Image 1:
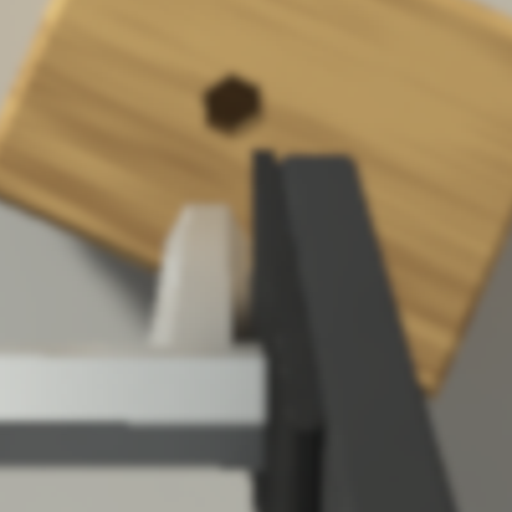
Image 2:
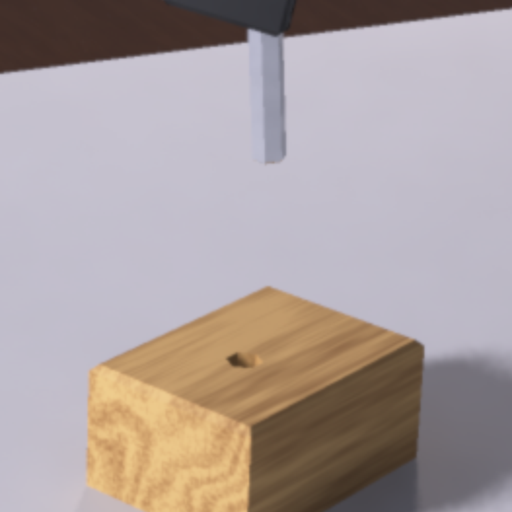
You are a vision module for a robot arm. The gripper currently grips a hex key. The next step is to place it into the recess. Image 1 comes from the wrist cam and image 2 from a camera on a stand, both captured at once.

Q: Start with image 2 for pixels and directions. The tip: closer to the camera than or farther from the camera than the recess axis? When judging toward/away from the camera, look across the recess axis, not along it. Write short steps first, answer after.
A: Tip at (269, 158), recess at (244, 360)
Gap along the axis ≈ 35.1 mm
Pushed straight in, it lands at (259, 372)
Its miss has a component of 11.1 px closer to the camera
Scale that way ≈ 2.83 px/mm
Offset = 11.1 / 2.83 = 3.9 mm
Answer: closer
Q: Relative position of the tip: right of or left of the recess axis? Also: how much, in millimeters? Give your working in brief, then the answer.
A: Tip at (269, 158), recess at (244, 360)
Gap along the axis ≈ 35.1 mm
Pushed straight in, it lands at (259, 372)
Its miss has a component of 15.6 px right
Scale that way ≈ 6.5 px/mm
Offset = 15.6 / 6.5 = 2.4 mm
Answer: 2.4 mm right
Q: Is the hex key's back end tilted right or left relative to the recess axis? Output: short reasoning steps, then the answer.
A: Tip at (269, 158)
10 mm back along its center line: (267, 95)
If it were straight, that would be at (272, 94)
The difference has a component of 4.8 px left
At about 6.82 px/mm, that's 4.8 / 6.82 = 0.7 mm
Its back end leans asin(0.7 / 10) = 4° that way, so its tip points right
Answer: left
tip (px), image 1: (207, 238)
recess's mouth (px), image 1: (233, 107)
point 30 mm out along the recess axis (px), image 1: (252, 174)
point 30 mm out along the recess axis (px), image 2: (252, 180)
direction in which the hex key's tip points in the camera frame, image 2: [0.05, 0.93, 0.36]
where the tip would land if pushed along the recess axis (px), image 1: (195, 145)
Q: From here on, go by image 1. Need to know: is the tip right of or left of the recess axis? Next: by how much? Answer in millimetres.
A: 3.3 mm left
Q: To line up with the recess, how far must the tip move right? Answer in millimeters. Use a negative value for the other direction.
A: 3.3
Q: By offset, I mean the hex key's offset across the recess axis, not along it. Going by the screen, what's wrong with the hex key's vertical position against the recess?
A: It's low
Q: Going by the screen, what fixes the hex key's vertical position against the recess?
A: Bring it higher
